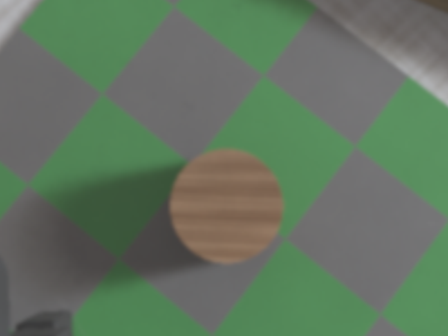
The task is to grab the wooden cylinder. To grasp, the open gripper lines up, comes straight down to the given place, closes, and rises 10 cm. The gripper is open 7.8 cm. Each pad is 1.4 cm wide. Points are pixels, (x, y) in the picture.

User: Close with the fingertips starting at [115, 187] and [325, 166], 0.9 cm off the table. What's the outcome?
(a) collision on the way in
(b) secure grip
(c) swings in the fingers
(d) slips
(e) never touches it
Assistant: b
